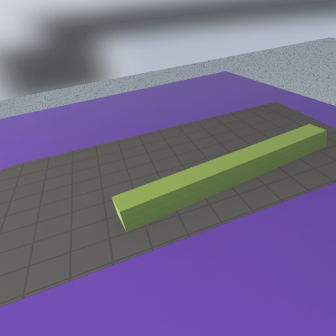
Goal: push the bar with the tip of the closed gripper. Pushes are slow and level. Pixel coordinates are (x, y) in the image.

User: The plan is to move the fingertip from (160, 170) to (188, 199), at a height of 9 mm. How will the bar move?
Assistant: It slides, and turns counterclockwise by about 20° (seen from above).
